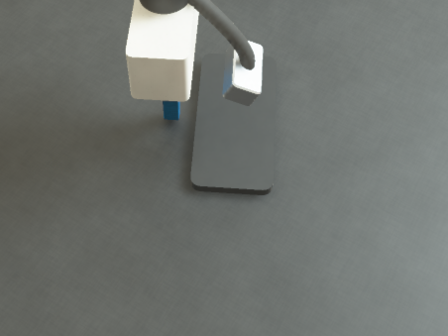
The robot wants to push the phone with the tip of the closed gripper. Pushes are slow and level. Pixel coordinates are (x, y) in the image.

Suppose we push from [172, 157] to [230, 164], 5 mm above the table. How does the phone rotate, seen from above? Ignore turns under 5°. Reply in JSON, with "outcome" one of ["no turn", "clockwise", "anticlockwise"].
{"outcome": "anticlockwise"}
